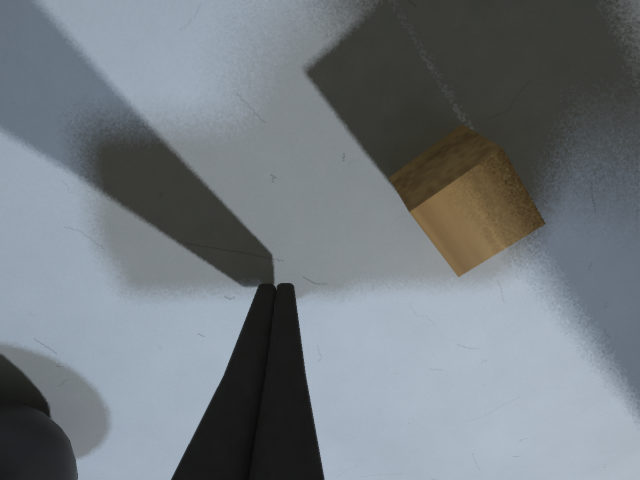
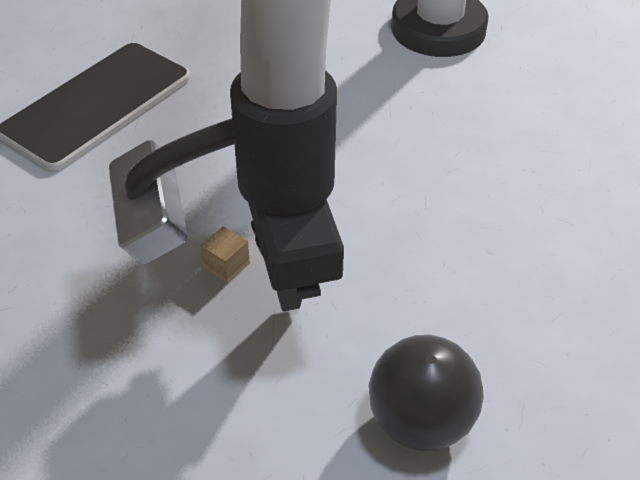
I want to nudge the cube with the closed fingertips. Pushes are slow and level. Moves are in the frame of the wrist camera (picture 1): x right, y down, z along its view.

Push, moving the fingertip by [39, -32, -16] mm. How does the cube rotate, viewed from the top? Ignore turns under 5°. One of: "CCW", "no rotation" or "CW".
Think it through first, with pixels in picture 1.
The push goes from [277, 298] to [411, 191].
In picture 1, it goes mostly right.
The center of mass is at [460, 198]. Projected to the push's height, it's at [451, 189].
The push's line passes above the center of mass.
Pushing right, above the center of mass, turns it clockwise.
Answer: CW

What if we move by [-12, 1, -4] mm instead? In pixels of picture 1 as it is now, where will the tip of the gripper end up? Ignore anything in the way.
[236, 302]
